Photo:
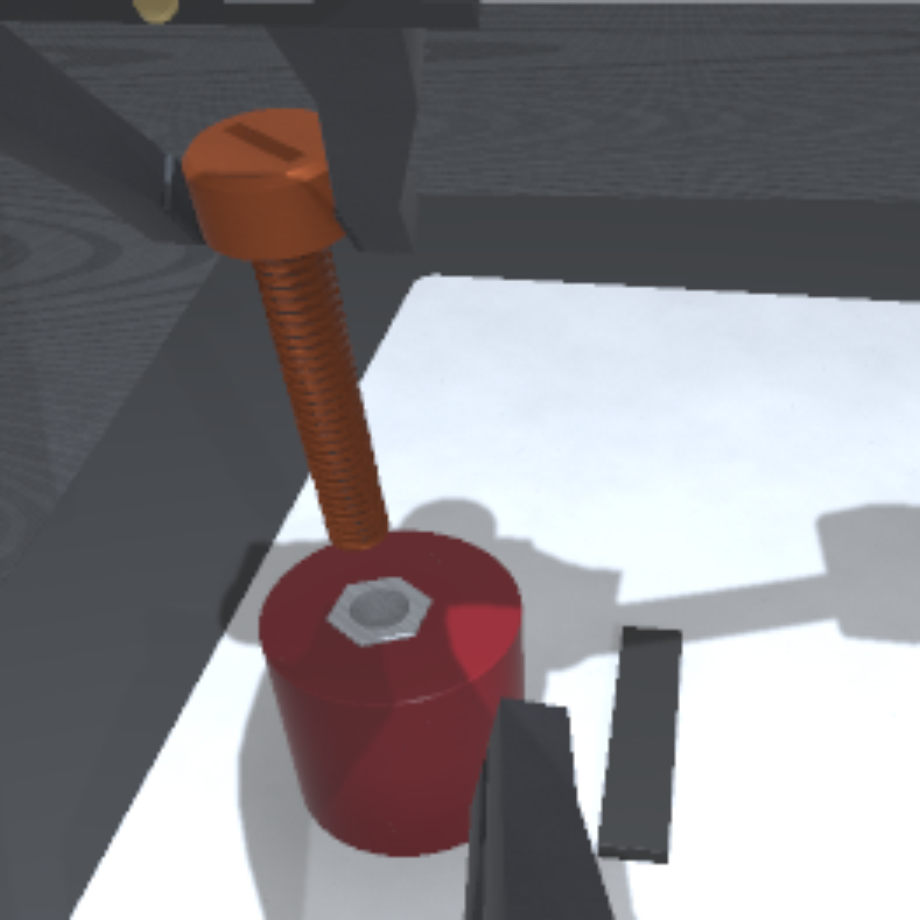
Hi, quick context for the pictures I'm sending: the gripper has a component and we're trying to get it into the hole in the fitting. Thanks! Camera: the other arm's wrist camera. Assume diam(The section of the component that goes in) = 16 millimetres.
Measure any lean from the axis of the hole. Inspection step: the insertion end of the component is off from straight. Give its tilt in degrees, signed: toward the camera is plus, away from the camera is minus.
-5°
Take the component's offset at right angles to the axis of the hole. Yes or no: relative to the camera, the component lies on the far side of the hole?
No
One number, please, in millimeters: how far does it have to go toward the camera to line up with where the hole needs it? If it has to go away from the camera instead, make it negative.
-2.6 mm
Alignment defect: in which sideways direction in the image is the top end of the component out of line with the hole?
Left
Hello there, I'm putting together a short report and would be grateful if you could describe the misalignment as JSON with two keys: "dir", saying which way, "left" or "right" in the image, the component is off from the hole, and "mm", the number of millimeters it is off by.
{"dir": "left", "mm": 2.0}
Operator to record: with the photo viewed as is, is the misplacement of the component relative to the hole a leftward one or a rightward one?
Leftward
